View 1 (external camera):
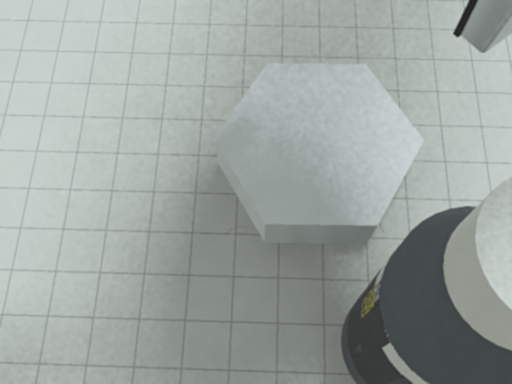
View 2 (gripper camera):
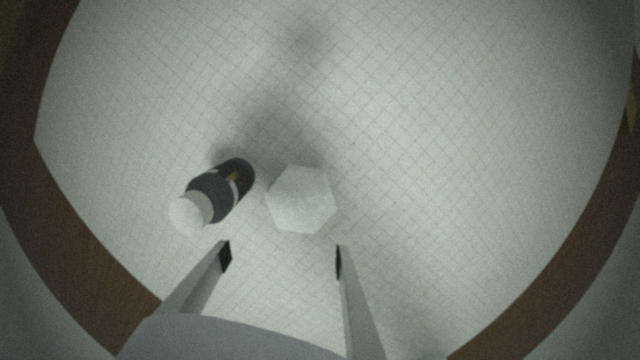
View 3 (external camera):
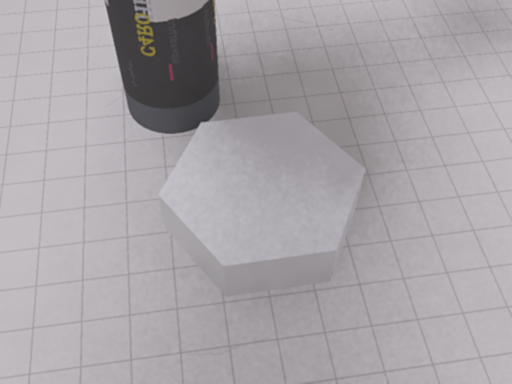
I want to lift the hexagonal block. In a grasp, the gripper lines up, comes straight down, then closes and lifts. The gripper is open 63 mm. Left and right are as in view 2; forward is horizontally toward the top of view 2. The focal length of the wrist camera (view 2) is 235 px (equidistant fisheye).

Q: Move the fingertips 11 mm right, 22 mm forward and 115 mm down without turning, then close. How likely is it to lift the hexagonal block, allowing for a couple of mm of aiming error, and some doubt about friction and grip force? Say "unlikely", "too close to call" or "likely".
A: too close to call

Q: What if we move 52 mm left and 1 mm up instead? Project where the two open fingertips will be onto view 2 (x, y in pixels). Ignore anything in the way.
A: (163, 242) and (248, 253)

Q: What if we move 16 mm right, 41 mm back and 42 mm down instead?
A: (273, 265) and (350, 267)
